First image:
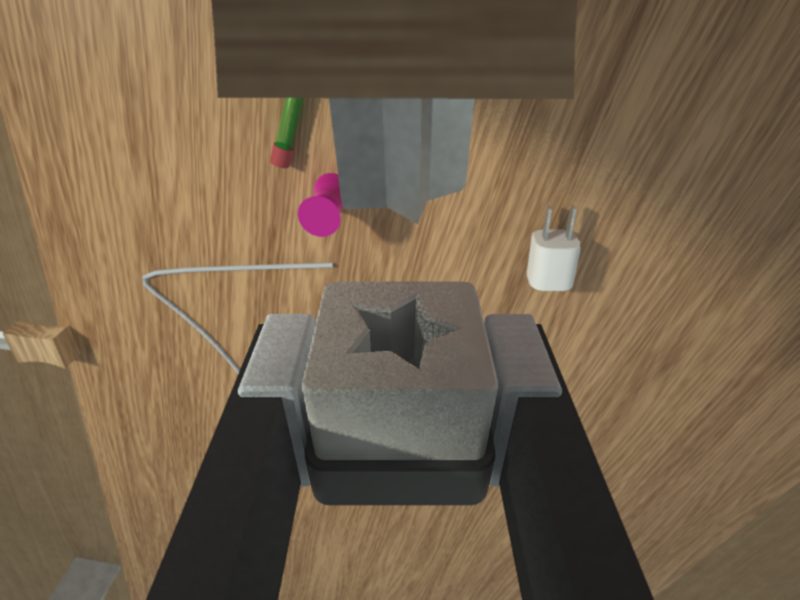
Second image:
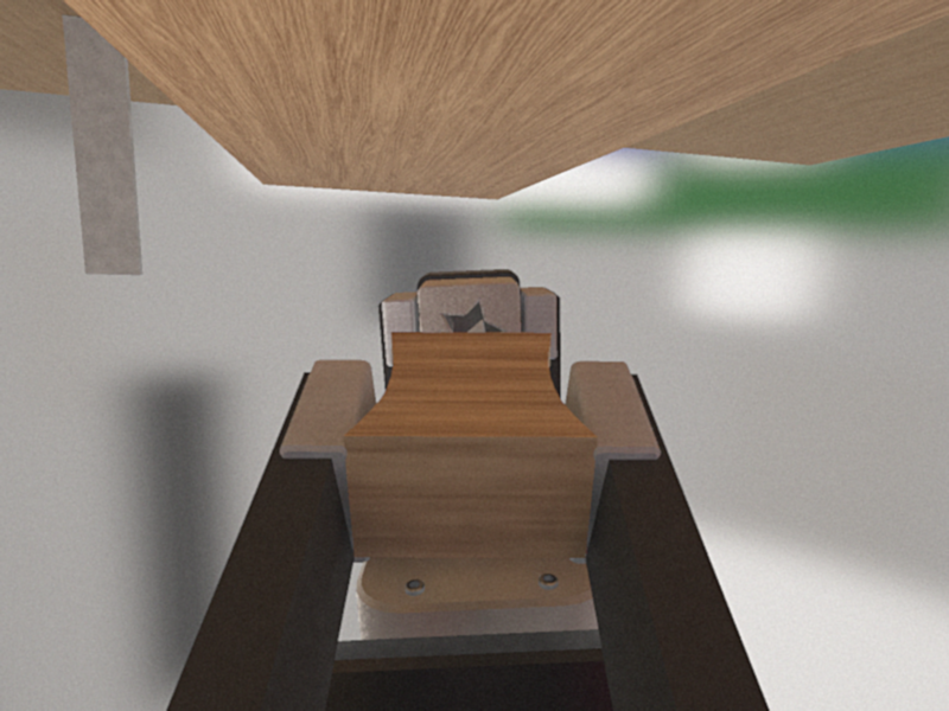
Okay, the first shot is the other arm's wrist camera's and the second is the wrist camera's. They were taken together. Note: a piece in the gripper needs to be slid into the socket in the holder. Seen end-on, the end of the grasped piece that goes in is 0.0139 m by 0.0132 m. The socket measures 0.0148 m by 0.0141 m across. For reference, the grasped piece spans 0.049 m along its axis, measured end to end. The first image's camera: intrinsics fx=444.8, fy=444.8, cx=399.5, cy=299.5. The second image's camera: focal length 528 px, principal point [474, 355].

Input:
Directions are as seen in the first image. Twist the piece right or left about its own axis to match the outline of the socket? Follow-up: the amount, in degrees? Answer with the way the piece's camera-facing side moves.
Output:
Right, 3 degrees

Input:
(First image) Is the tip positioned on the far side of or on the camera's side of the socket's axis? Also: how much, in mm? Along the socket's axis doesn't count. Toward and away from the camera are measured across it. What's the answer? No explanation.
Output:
0 mm

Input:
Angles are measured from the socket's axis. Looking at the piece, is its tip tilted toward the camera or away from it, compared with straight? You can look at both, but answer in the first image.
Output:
away

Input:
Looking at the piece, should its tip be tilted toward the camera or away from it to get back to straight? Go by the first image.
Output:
toward
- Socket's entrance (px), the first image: [400, 327]
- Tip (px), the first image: [399, 189]
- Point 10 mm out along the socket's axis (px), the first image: [400, 267]
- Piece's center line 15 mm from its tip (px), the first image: [397, 40]
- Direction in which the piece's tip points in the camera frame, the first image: [0.01, 0.71, 0.71]
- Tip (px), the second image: [471, 351]
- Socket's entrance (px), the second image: [470, 332]
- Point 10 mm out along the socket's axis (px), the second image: [470, 341]
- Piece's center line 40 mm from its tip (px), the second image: [470, 457]
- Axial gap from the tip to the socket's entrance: 20 mm
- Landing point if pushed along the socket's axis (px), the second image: [470, 332]
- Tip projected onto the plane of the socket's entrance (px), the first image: [399, 327]
